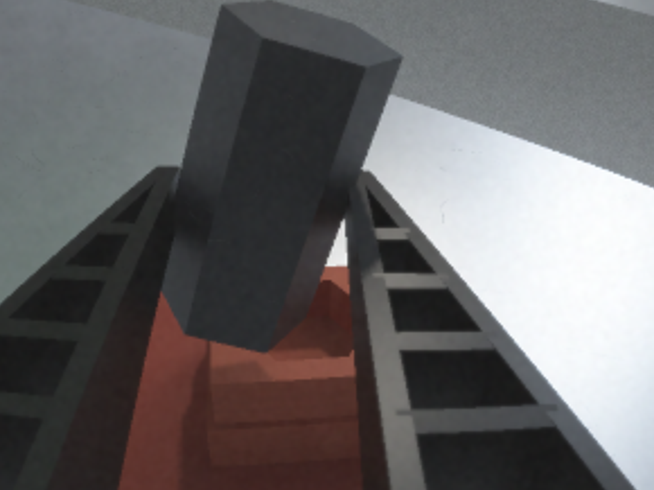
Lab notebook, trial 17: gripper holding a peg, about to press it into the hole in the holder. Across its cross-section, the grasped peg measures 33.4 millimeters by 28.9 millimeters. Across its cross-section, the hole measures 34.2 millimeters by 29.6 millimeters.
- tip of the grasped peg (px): x=231, y=300
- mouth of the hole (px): x=305, y=317
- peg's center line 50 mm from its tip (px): x=295, y=86
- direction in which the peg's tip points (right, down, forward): [-0.29, 0.84, 0.46]
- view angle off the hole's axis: 49 degrees
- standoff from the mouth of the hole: 16.8 mm
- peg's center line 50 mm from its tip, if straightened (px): x=222, y=78
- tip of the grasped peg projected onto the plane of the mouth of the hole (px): x=235, y=356
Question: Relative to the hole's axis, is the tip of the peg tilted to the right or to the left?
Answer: left
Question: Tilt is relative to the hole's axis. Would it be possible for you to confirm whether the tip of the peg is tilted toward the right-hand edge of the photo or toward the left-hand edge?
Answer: It is tilted toward the left-hand edge.
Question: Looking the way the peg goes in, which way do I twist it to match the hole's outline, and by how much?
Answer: Counterclockwise, 6°
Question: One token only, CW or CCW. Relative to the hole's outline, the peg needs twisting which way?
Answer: CCW
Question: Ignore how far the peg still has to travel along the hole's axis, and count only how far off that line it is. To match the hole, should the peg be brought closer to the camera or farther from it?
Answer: Farther
